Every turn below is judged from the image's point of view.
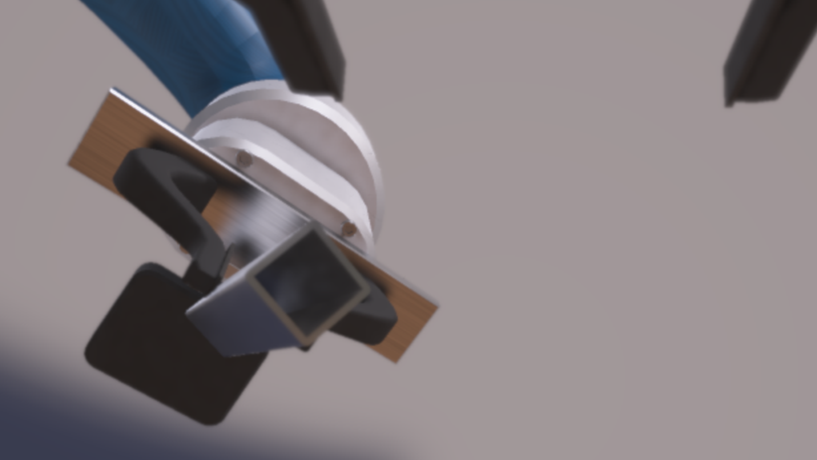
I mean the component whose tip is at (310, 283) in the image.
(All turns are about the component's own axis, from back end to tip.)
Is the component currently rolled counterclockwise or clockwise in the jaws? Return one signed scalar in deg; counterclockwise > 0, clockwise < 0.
-19
